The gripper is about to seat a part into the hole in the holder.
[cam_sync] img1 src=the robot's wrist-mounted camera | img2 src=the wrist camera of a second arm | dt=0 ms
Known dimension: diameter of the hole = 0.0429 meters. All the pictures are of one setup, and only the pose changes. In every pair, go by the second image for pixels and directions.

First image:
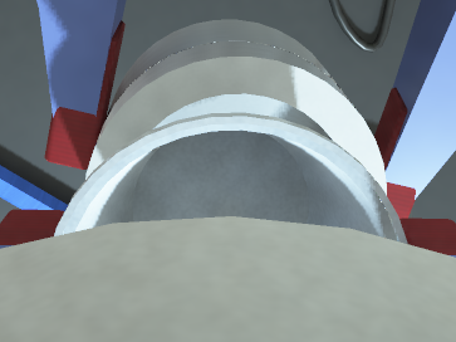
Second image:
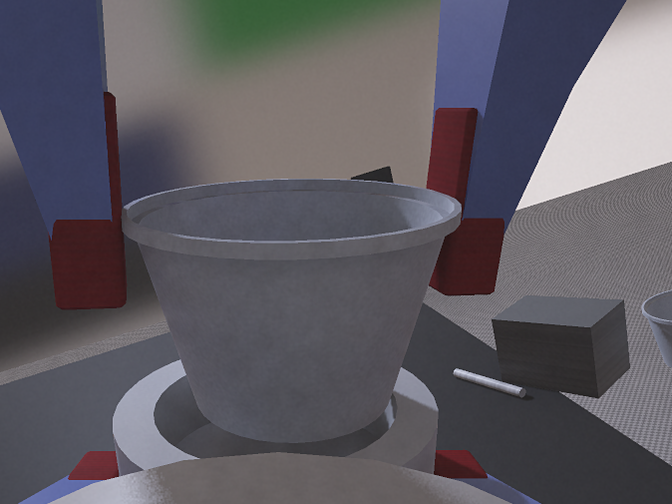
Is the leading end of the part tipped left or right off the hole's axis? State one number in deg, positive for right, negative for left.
0
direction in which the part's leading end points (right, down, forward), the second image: [0.02, 0.92, 0.40]

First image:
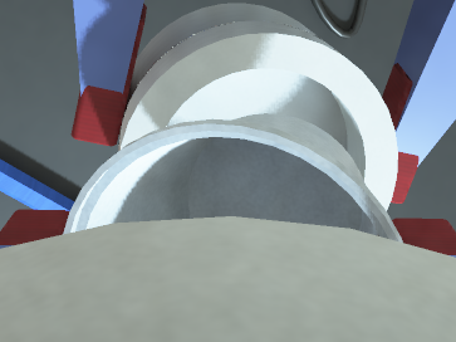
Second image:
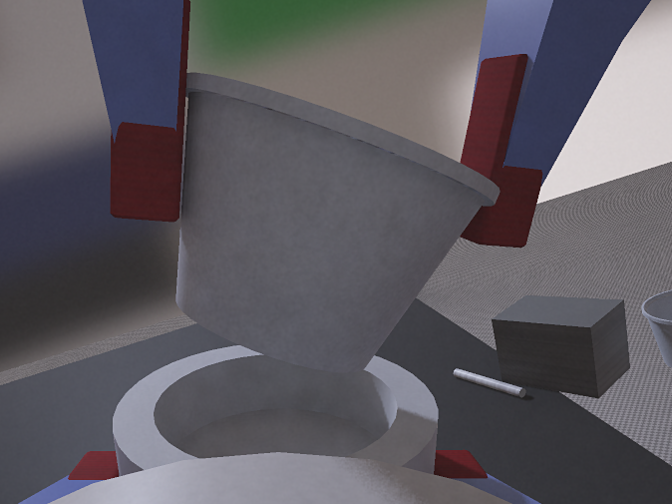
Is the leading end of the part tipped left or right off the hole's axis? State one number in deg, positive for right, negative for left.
-21
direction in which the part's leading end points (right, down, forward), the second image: [-0.33, 0.91, 0.24]
